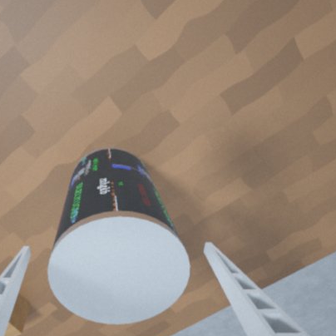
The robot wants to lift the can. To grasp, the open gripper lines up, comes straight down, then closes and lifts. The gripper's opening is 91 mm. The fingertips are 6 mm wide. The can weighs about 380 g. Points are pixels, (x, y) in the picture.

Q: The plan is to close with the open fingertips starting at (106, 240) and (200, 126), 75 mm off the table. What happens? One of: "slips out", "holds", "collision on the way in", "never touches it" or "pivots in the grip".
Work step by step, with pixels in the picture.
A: Way in: a finger hits the can at (113, 284).
Answer: collision on the way in
